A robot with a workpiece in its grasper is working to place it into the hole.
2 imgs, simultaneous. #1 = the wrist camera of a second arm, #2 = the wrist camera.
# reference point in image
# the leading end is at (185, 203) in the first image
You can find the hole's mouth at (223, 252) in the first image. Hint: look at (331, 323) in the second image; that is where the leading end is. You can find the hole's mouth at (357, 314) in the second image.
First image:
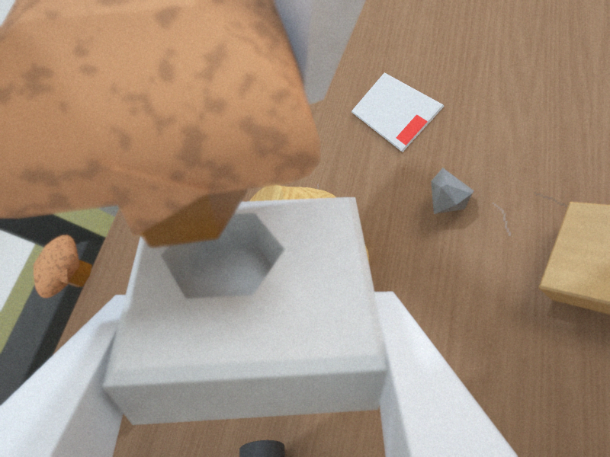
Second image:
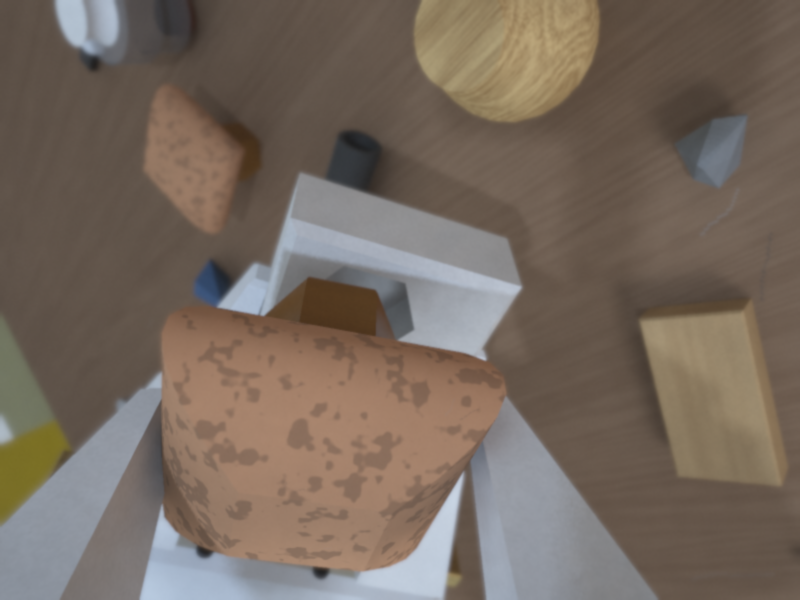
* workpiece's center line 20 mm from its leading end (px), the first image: (160, 122)
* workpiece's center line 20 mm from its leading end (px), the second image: (321, 406)
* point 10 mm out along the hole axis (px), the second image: (356, 347)
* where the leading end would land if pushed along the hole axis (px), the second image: (334, 290)
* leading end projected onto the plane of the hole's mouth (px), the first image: (194, 237)
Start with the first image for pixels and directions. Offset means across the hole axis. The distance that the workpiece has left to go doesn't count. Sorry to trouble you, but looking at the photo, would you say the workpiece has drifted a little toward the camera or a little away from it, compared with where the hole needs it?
away
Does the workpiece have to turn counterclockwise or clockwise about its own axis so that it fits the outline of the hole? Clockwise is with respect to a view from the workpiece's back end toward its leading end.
clockwise
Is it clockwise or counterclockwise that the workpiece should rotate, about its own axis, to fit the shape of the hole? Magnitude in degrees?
6° clockwise
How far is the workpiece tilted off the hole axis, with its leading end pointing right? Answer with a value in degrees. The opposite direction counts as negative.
1
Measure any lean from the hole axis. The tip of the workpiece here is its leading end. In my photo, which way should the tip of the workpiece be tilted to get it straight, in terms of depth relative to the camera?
Toward the camera
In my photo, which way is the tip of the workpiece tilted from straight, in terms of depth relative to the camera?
Away from the camera
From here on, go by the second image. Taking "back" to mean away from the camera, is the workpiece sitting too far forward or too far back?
too far forward
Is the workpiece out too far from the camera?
No
